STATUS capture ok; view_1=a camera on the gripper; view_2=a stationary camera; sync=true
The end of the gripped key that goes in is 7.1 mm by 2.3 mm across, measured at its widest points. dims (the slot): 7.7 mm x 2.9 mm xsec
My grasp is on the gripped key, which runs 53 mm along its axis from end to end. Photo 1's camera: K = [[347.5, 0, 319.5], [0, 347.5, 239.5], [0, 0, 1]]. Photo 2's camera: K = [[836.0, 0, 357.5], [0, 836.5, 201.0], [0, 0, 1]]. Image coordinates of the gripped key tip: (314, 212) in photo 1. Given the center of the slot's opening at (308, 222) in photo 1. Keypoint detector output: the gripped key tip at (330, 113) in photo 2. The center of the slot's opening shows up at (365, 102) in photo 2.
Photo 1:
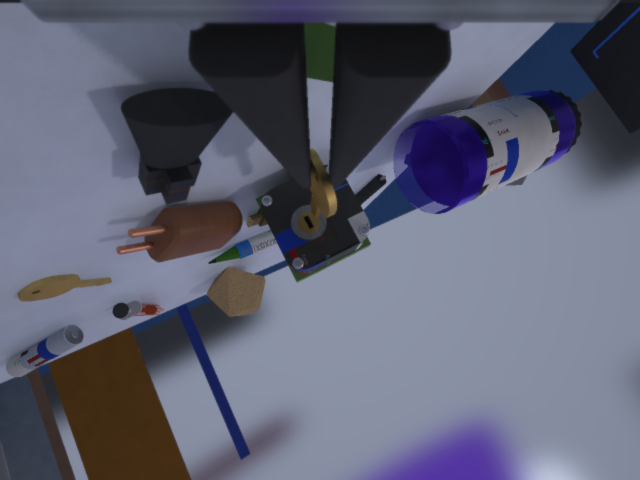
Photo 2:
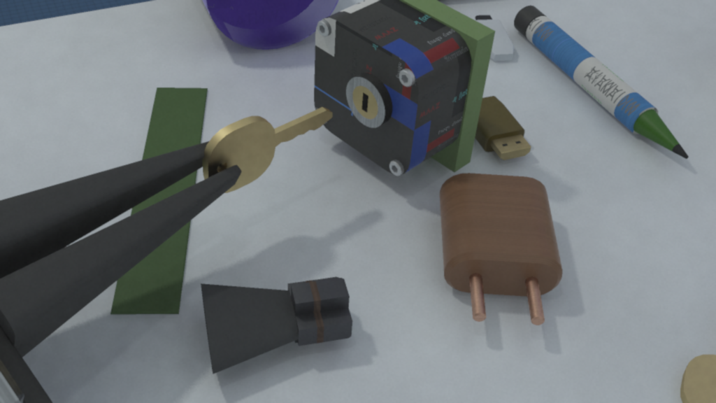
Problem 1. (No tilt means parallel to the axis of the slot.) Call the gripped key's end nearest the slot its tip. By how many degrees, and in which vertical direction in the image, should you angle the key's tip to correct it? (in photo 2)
3° up

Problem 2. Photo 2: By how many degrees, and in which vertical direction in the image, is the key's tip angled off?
3° down

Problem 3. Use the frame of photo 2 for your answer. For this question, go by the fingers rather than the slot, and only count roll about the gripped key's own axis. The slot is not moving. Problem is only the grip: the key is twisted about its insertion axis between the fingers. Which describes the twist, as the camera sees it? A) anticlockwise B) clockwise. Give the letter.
A

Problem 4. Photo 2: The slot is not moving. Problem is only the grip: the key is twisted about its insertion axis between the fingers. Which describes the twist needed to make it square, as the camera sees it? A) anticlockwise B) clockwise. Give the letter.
B

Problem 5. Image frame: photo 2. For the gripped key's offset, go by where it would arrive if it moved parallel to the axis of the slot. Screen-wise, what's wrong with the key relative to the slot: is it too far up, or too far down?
It's too far up on the screen.

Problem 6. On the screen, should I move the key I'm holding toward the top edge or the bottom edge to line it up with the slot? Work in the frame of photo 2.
bottom

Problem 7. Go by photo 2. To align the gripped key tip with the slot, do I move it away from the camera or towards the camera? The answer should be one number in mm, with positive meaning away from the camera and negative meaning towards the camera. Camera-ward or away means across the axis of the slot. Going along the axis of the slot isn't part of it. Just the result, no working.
-2.7

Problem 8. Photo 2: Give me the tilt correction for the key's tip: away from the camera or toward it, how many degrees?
Away from the camera, 3°

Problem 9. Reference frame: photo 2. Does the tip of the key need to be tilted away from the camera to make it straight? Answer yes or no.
yes
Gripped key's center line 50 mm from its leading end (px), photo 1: (320, 173)
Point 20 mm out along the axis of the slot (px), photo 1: (307, 212)
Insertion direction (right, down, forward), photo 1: [0.00, 0.19, 0.98]
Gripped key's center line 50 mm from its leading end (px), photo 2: (212, 167)
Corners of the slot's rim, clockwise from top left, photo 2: (363, 92), (368, 95), (367, 112), (361, 109)
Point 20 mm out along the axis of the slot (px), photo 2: (325, 124)
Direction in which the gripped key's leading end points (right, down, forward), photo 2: [0.76, -0.41, 0.50]
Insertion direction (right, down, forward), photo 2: [0.71, -0.45, 0.54]
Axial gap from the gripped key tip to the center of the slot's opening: 14.0 mm
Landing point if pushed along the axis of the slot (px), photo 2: (358, 98)
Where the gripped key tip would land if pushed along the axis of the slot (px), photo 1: (314, 218)

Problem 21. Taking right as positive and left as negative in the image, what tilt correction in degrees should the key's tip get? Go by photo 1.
4°

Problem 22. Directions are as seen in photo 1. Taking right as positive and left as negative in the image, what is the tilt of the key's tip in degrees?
-4°
